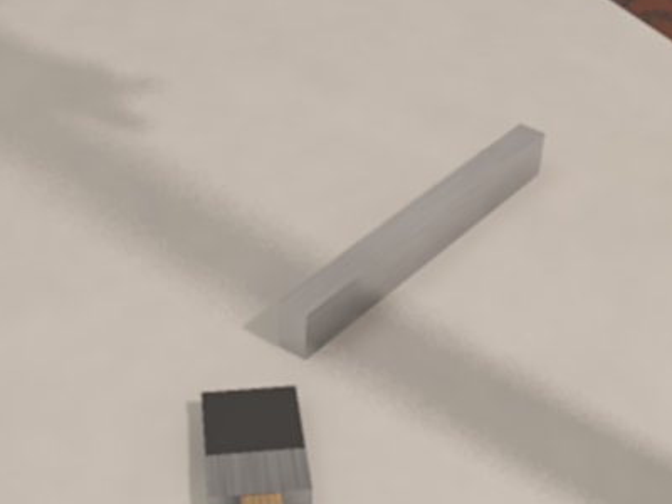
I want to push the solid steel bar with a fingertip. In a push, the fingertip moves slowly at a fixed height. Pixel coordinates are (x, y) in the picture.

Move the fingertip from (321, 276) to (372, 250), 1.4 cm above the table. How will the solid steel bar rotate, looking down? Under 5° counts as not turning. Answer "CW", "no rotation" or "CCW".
no rotation
